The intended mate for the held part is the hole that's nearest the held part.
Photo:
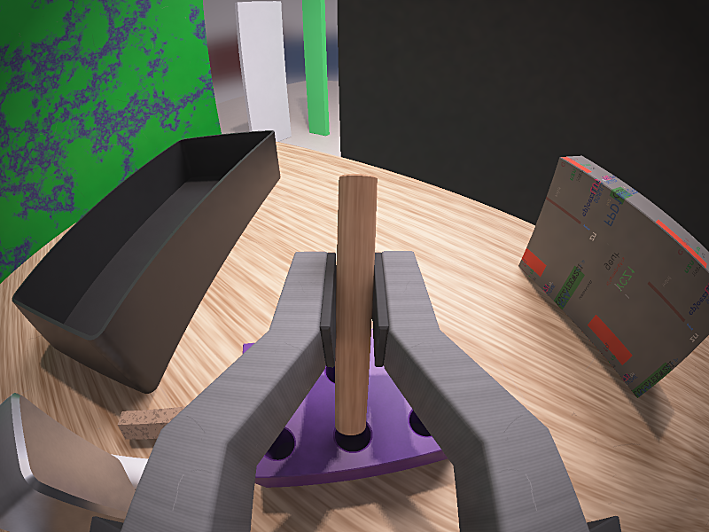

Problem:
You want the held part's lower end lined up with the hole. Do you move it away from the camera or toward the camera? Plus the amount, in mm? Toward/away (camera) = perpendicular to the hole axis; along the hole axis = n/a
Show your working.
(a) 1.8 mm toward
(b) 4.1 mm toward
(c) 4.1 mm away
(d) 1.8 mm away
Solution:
Tip at (350,426), hole at (352,434)
Gap along the axis ≈ 4.3 mm
Pushed straight in, it lands at (350,429)
Its miss has a component of 4.8 px away from the camera
Scale that way ≈ 2.66 px/mm
Offset = 4.8 / 2.66 = 1.8 mm
Answer: a
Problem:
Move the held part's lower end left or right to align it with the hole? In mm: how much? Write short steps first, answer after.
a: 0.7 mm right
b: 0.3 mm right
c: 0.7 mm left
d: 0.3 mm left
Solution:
Tip at (350,426), hole at (352,434)
Gap along the axis ≈ 4.3 mm
Pushed straight in, it lands at (350,429)
Its miss has a component of 2.0 px left
Scale that way ≈ 2.91 px/mm
Offset = 2.0 / 2.91 = 0.7 mm
Answer: a
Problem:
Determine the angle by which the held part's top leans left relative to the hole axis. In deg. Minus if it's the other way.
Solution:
-4
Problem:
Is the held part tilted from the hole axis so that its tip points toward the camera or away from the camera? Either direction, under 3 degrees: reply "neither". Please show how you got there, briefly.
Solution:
If it were straight, the held part would be seen about 16° from end-on
It's seen about 50° from end-on
Its top leans 50 - 16 = 34° away from the camera, so its tip points toward the camera
Answer: toward
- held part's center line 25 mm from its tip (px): (352,363)
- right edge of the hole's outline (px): (371,433)
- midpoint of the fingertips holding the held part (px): (354,274)
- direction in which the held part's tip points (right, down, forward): [-0.03, 0.99, 0.16]
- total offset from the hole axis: 1.9 mm
